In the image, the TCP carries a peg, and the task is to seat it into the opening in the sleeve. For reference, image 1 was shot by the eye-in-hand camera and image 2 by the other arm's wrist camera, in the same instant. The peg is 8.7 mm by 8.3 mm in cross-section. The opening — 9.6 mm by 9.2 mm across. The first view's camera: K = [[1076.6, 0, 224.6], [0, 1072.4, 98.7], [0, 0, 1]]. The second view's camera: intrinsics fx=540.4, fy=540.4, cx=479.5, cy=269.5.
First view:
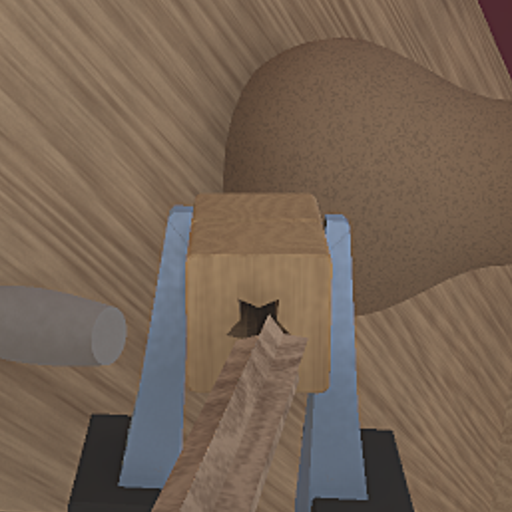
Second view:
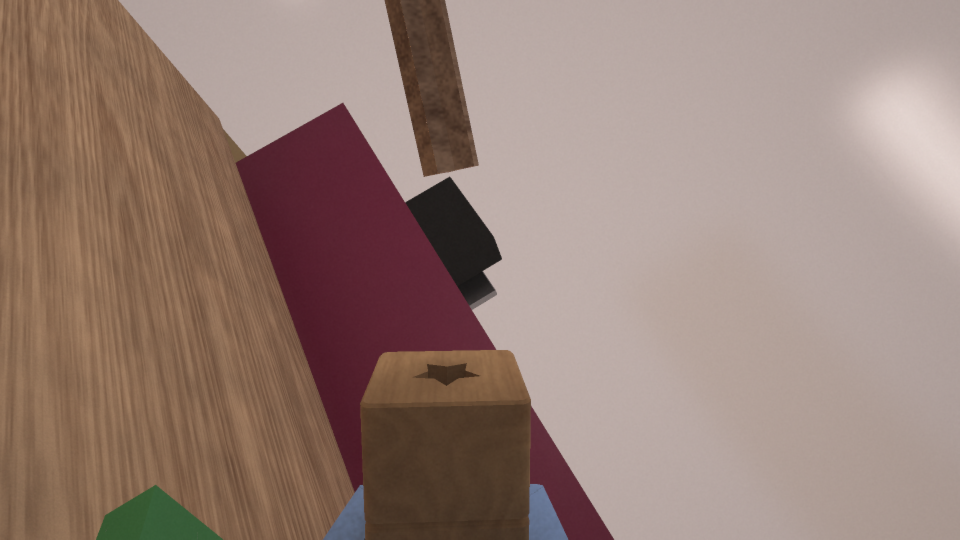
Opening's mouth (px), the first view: [258, 325]
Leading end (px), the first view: [273, 350]
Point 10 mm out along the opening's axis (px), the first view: [259, 354]
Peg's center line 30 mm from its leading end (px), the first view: [217, 487]
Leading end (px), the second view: [452, 170]
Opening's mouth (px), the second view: [446, 372]
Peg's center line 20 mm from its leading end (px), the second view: [423, 32]
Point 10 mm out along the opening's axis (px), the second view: [445, 303]
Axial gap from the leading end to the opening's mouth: 28 mm
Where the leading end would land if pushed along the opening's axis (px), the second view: [454, 353]
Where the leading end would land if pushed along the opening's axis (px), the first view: [267, 266]

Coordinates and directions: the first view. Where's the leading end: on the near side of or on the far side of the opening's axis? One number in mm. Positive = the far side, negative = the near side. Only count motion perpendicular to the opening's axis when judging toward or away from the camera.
-9

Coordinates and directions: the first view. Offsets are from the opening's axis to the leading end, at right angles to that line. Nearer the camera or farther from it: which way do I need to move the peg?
Farther from it.

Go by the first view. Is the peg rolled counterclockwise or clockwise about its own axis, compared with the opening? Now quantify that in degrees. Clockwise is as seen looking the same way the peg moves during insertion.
Clockwise, 28.6°

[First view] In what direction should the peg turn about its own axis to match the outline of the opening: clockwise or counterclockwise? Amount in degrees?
Counterclockwise, 28.6°

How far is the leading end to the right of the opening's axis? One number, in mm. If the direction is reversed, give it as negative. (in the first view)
+2

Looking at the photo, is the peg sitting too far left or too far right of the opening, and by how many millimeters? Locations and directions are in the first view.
Too far right, 2 mm

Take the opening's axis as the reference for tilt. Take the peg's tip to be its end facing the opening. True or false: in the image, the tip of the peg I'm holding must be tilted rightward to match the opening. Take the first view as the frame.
False

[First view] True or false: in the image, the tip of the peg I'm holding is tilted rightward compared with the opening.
True
